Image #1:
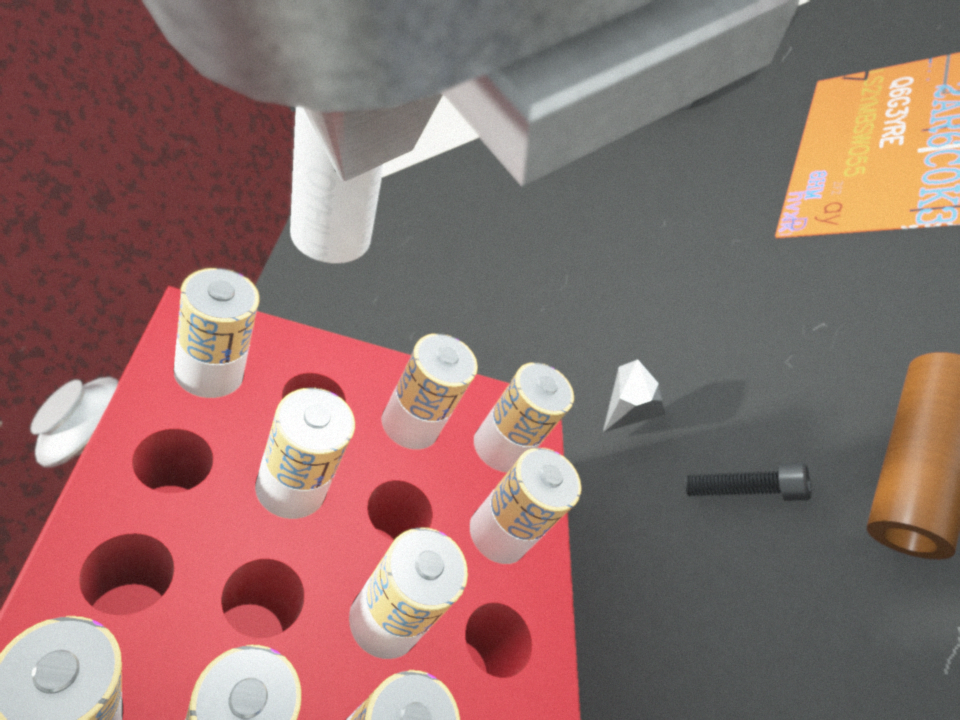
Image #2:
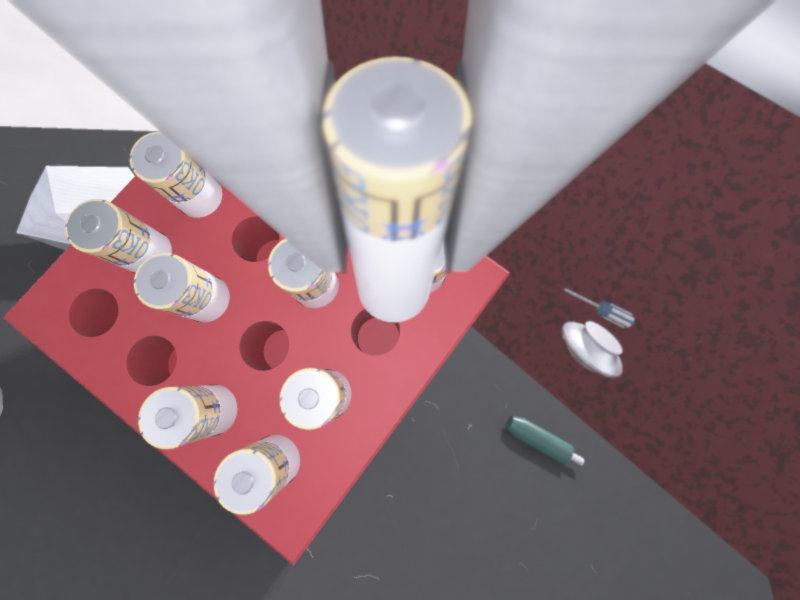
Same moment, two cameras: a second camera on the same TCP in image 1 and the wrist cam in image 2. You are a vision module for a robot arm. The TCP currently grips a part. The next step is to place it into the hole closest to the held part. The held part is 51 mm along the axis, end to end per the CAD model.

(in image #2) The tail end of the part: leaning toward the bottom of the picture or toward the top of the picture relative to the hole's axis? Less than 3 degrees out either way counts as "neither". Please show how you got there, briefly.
Tip at (393, 288)
50 mm back along its center line: (397, 112)
If it were straight, that would be at (390, 180)
The difference has a component of 71.3 px toward the top of the picture
At about 9.89 px/mm, that's 71.3 / 9.89 = 7.2 mm
Its tail end leans asin(7.2 / 50) = 8° that way, so its tip points toward the bottom of the picture
Answer: up
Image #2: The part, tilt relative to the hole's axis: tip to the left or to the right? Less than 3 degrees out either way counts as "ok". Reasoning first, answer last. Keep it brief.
Tip at (393, 288)
50 mm back along its center line: (397, 112)
If it were straight, that would be at (390, 180)
The difference has a component of 7.0 px to the right
At about 10.68 px/mm, that's 7.0 / 10.68 = 0.7 mm
Its tail end leans asin(0.7 / 50) = 1° that way, so its tip points to the left
Answer: ok
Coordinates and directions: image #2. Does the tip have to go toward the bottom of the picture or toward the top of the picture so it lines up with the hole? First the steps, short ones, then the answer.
Tip at (393, 288), hole at (375, 330)
Gap along the axis ≈ 45.8 mm
Pushed straight in, it lands at (395, 318)
Its miss has a component of 12.4 px toward the top of the picture
Scale that way ≈ 3.3 px/mm
Offset = 12.4 / 3.3 = 3.8 mm
Answer: down
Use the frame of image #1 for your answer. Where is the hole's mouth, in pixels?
(314, 398)
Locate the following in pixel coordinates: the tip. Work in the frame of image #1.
(331, 236)
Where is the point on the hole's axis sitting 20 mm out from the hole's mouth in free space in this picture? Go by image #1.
(333, 343)
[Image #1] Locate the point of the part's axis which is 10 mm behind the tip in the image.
(335, 194)
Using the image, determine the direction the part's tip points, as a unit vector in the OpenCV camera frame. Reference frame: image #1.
[-0.25, 0.58, 0.77]
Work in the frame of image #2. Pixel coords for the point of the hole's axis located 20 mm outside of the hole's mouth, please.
(371, 322)
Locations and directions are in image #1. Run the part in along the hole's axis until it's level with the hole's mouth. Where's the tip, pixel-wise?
(288, 382)
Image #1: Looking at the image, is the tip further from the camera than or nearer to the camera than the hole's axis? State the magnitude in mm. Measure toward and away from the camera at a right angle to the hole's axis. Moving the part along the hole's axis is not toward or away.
further, 2.2 mm
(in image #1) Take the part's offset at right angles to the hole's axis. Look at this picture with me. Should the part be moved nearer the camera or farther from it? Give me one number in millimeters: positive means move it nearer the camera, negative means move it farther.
+2.2 mm
